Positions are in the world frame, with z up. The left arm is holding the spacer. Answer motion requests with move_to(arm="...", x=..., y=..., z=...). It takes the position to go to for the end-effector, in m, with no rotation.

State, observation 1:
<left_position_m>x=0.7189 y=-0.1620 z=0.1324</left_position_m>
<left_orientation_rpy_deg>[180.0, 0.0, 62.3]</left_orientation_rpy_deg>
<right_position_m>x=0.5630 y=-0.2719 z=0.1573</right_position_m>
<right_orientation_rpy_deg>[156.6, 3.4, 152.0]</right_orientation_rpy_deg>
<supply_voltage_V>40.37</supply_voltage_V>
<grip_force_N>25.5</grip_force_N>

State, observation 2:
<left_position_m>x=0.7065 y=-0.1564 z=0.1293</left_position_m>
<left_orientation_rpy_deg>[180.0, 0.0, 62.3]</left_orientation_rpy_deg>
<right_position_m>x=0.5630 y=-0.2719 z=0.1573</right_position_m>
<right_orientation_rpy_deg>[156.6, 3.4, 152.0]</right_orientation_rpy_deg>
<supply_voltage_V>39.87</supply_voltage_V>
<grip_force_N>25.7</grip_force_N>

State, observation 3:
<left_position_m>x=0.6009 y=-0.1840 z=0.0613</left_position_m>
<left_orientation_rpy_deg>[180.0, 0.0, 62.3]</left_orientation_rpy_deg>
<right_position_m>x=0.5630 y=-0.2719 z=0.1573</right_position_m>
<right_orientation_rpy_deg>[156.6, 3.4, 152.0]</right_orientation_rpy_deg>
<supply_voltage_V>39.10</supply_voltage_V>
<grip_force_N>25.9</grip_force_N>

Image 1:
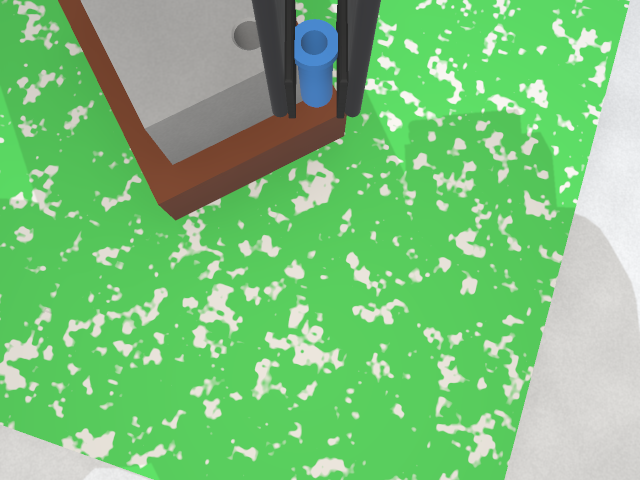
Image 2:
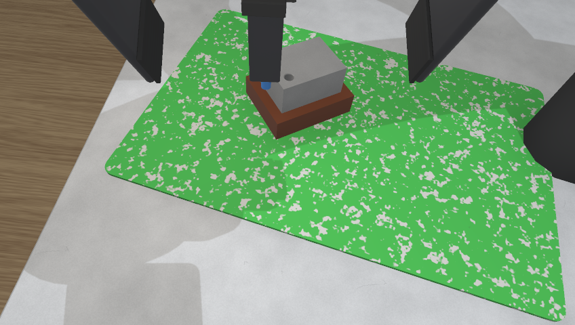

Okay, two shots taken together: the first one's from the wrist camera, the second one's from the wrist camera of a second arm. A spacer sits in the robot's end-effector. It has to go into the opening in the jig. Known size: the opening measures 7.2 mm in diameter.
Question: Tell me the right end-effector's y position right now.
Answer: -0.2719

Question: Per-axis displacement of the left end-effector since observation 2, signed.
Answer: x=-0.1056 y=-0.0276 z=-0.0680

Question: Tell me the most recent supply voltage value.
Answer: 39.10 V
